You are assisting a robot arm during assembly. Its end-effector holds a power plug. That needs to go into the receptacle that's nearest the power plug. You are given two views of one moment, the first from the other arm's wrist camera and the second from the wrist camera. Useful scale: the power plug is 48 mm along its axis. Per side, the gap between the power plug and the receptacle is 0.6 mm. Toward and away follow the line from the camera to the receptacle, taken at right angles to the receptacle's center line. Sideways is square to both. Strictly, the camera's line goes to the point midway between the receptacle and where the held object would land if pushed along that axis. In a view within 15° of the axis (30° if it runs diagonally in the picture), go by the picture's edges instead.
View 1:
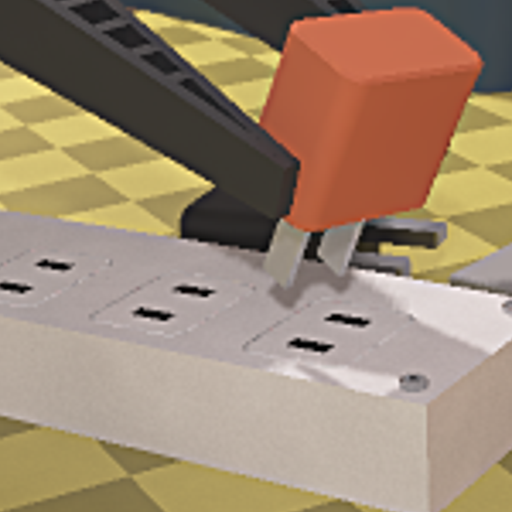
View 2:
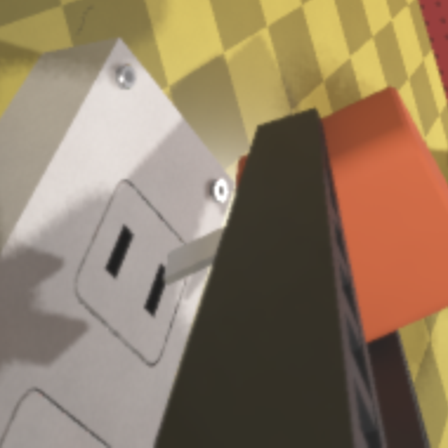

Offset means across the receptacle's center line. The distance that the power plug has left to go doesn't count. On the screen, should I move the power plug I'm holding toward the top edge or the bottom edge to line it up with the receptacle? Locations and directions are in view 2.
top

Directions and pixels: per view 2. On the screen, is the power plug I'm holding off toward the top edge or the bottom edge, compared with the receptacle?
bottom

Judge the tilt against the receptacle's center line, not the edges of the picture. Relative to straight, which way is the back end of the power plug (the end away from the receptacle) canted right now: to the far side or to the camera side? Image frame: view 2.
Far side

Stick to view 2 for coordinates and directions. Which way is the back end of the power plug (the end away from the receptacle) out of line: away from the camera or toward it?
Away from the camera

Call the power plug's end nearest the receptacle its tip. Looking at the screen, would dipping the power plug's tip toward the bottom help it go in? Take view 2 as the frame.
No

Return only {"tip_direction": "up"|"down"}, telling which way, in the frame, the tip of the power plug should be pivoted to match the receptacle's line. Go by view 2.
{"tip_direction": "up"}

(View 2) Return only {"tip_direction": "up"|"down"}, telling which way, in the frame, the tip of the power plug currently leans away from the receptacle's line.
{"tip_direction": "down"}

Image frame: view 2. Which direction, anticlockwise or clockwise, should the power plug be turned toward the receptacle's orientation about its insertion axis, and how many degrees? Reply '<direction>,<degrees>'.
anticlockwise,16

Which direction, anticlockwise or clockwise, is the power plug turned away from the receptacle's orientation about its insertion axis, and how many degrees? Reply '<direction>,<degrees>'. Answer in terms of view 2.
clockwise,16

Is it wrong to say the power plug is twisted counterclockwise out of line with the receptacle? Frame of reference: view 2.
Yes
